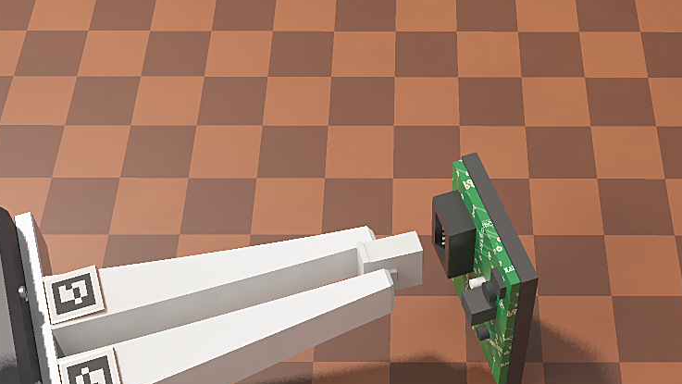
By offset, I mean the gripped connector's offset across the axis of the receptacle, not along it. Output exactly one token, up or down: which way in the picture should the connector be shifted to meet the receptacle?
up

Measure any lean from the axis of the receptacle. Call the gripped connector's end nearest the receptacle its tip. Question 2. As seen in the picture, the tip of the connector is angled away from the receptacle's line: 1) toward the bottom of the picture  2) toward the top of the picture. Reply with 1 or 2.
1

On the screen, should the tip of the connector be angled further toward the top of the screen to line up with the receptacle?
Yes

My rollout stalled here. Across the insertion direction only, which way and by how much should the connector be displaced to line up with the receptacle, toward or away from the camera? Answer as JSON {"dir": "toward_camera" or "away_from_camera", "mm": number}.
{"dir": "toward_camera", "mm": 6.4}
